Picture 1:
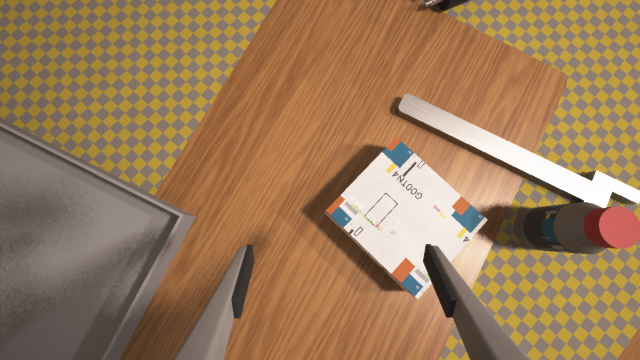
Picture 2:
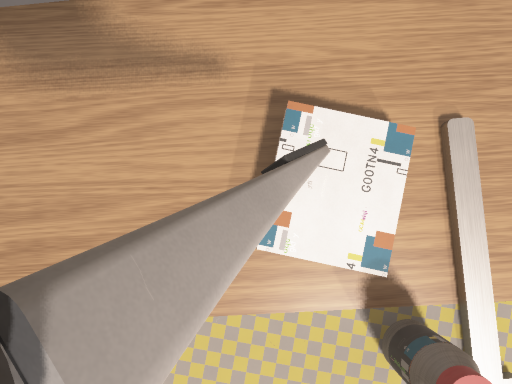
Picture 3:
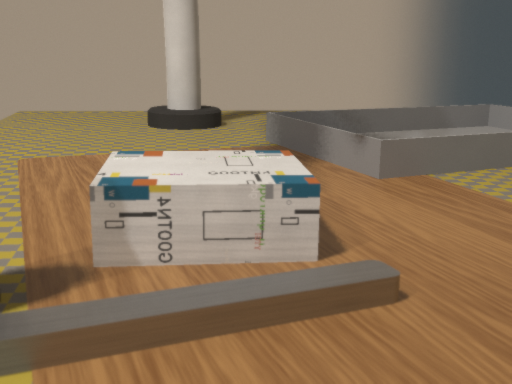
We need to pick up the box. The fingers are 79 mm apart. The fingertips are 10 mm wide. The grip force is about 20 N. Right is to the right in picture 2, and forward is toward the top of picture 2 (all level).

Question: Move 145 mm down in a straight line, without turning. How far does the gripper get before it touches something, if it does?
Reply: About 119 mm
